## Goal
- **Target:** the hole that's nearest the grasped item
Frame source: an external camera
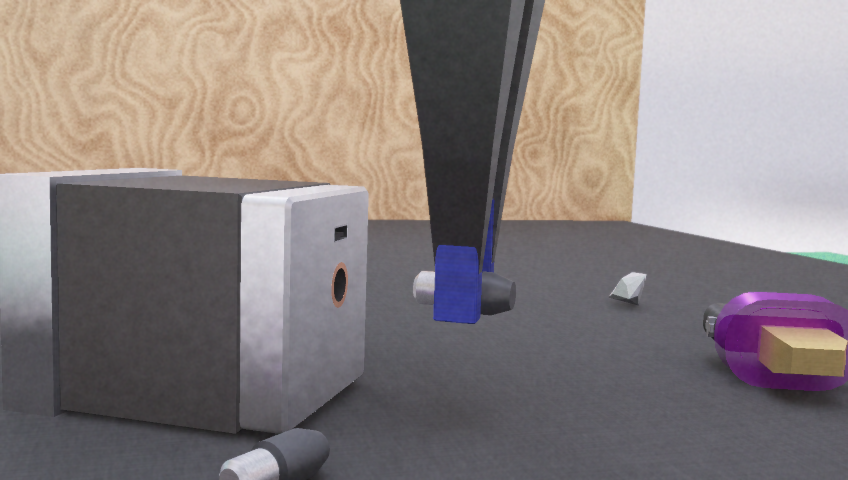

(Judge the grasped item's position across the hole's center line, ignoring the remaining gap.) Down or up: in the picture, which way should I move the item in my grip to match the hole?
down

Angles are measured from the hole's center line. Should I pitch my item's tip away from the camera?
No.

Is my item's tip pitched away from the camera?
Yes.

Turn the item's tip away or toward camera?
toward
